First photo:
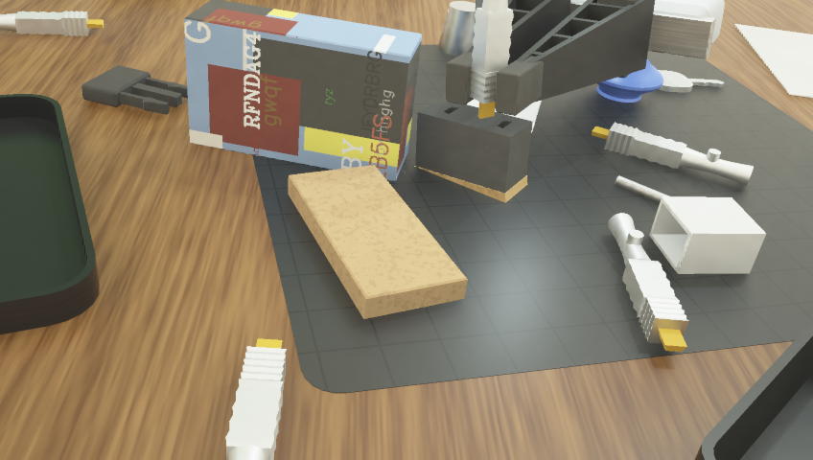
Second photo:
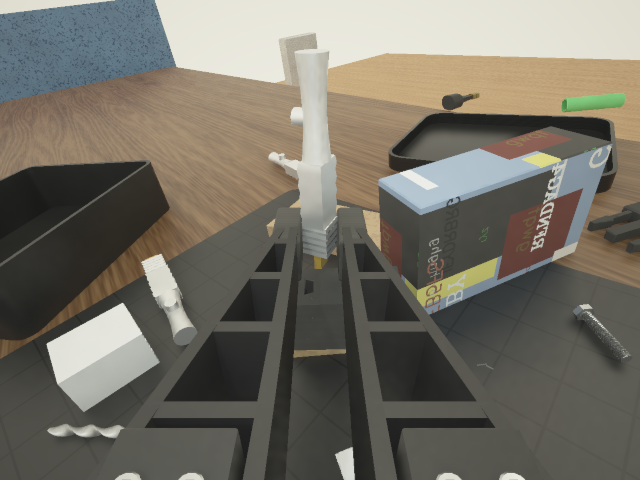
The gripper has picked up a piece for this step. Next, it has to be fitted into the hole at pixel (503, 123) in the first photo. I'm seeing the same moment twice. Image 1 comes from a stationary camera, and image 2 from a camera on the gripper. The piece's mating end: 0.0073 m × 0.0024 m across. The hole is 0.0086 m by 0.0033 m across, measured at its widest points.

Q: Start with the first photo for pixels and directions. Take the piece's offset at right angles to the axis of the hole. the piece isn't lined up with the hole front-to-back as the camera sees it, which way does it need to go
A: back, away from the camera
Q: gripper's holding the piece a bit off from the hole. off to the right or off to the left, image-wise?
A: to the left
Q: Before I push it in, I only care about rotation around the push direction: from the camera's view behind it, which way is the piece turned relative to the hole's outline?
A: Clockwise
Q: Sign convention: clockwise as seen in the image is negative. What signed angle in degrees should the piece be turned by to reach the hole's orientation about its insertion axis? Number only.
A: 26
